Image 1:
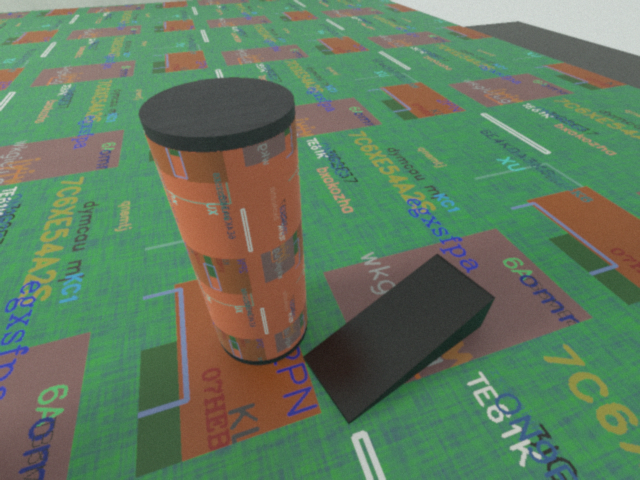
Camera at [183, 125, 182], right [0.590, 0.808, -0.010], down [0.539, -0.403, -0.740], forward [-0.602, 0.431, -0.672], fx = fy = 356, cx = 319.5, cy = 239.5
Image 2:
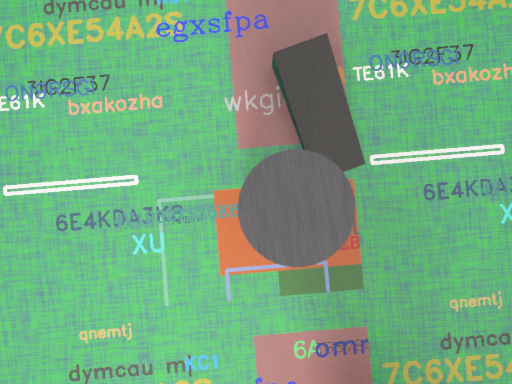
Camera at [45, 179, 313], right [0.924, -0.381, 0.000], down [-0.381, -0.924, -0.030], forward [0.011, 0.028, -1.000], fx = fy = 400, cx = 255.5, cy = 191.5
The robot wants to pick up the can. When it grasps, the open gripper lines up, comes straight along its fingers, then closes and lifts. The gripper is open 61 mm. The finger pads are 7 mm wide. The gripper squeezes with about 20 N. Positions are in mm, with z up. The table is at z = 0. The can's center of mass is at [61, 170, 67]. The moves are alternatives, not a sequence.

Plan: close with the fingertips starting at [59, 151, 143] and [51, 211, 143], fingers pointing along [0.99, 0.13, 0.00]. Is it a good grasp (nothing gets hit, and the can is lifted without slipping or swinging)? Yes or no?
No

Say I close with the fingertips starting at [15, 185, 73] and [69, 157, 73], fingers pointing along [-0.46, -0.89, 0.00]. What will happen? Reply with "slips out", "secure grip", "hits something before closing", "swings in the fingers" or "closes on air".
hits something before closing
